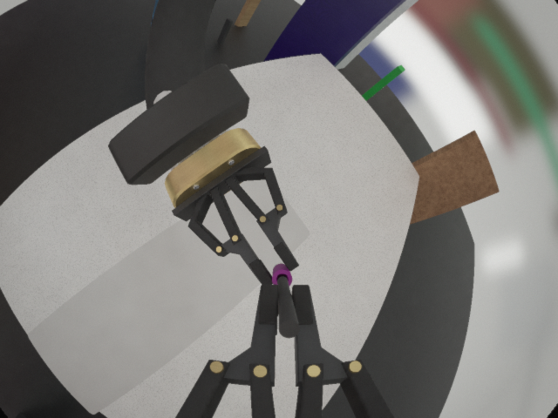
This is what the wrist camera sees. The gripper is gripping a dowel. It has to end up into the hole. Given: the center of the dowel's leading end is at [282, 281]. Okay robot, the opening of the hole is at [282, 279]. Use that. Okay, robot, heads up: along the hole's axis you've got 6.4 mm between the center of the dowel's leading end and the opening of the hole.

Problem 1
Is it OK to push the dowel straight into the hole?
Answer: Yes. It's lined up and straight, so push it straight in.

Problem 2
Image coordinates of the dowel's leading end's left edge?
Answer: [277, 281]

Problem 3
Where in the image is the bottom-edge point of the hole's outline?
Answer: [282, 285]

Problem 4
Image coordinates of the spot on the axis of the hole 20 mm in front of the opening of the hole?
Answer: [283, 286]

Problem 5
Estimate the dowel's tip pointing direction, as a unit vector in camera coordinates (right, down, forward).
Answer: [-0.01, 0.14, 0.99]

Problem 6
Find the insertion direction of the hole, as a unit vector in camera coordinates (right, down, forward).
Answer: [-0.01, 0.14, 0.99]

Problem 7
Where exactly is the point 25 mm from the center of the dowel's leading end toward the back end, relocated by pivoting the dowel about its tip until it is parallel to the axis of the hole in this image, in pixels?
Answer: [283, 291]

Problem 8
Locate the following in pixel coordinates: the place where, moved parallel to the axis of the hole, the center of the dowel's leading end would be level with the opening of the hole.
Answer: [282, 279]

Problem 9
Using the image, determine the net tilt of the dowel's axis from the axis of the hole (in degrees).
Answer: 0°
